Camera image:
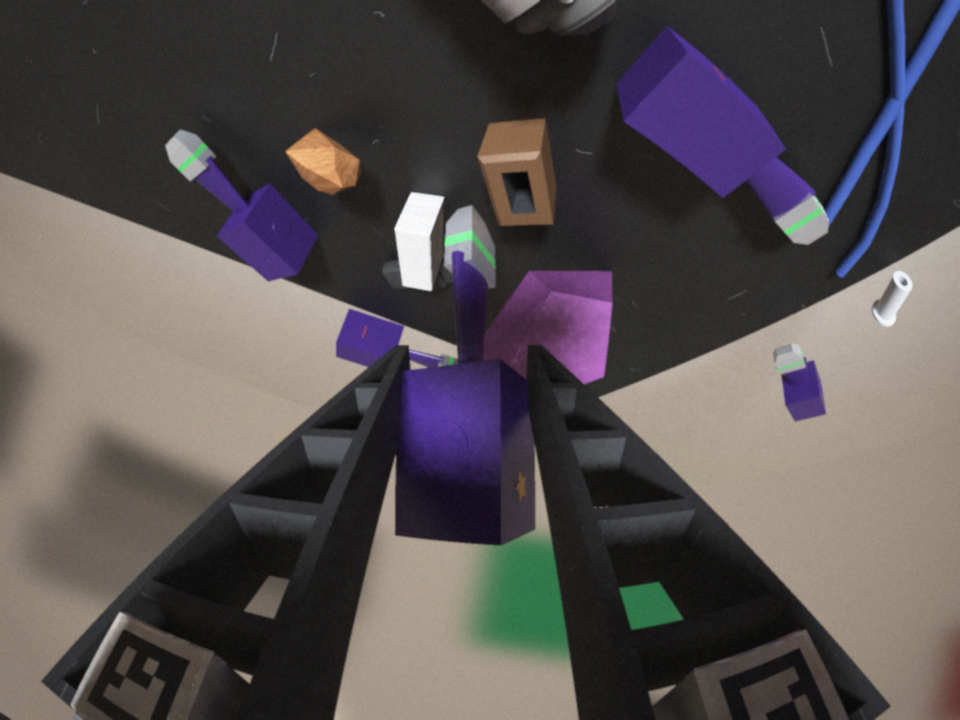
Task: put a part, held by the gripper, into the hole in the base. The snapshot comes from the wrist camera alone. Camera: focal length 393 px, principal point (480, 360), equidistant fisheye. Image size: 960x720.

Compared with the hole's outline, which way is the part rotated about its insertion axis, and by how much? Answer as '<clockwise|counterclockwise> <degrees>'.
counterclockwise 8.1
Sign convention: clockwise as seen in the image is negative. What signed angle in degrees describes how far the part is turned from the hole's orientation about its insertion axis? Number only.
8.1
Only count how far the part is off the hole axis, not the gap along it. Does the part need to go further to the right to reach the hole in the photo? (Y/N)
Y
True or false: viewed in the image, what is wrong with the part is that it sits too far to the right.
False
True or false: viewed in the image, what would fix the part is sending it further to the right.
True
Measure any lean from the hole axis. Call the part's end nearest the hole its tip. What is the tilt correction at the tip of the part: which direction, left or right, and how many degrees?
Right, 11.5°
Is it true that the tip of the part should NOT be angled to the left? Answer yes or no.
yes
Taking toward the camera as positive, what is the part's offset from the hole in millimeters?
-5.5 mm
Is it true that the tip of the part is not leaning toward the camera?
No
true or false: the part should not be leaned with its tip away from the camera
false
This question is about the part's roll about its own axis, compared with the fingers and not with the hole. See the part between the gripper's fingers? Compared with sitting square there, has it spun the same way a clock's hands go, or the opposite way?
It has spun the opposite way to a clock's hands, by 23.4°.
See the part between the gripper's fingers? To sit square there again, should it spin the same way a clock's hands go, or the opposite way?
It should spin the same way as a clock's hands, by 23.4°.
